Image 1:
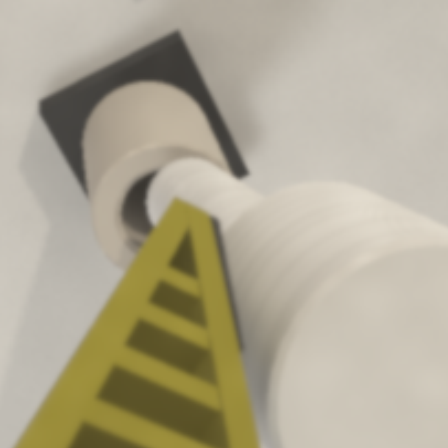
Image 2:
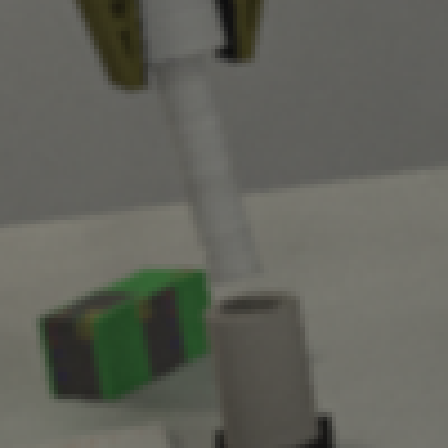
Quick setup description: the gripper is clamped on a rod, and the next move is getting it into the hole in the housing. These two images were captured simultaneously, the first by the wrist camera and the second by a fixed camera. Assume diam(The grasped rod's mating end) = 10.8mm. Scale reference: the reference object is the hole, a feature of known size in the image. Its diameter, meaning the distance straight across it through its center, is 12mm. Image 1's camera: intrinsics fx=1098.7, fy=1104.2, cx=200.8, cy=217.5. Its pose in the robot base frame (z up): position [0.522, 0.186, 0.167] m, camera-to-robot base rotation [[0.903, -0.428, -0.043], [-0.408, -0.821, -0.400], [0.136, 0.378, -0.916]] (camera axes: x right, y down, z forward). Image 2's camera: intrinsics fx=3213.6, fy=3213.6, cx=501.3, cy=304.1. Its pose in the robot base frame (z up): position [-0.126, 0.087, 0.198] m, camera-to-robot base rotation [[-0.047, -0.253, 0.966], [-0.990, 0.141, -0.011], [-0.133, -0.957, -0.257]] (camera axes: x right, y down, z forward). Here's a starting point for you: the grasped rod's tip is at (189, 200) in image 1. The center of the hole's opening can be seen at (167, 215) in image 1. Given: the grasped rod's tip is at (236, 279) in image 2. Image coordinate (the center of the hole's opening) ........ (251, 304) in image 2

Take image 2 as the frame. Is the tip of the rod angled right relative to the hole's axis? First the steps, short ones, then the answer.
Tip at (236, 279)
50 mm back along its center line: (172, 43)
If it were straight, that would be at (197, 41)
The difference has a component of 26.0 px left
At about 4.95 px/mm, that's 26.0 / 4.95 = 5.3 mm
Its back end leans asin(5.3 / 50) = 6° that way, so its tip points right
Final answer: yes
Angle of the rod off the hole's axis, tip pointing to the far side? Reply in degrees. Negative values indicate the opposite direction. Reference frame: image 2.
-10
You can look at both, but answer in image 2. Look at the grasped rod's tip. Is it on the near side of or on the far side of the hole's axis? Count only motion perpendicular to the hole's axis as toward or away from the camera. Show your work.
Image 2: tip at (236, 279), hole at (251, 304)
Image 1: tip at (189, 200), hole at (167, 215)
Let g be the gap along the axis, d the offset away from image 2's camera, and s the offset to the right in image 2
s ≈ -2.2 mm
In image 2 it looks 5.7 mm out along the axis: 0.97 g + 0.25 d = 5.7
In image 1 it looks 3.2 mm across the axis (right is positive): 0.97 d + 0.25 s = 3.2
Solving: g = 4.9 mm, d = 3.9 mm
Final answer: far side
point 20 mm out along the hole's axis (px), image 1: (186, 281)
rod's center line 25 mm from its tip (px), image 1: (244, 246)
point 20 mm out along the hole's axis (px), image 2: (236, 210)
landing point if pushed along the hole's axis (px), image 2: (239, 301)
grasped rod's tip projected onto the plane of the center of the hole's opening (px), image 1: (184, 187)
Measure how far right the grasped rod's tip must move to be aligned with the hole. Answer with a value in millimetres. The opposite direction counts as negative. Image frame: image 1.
-3.3
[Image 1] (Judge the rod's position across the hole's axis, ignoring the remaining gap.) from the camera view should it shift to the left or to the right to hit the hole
to the left
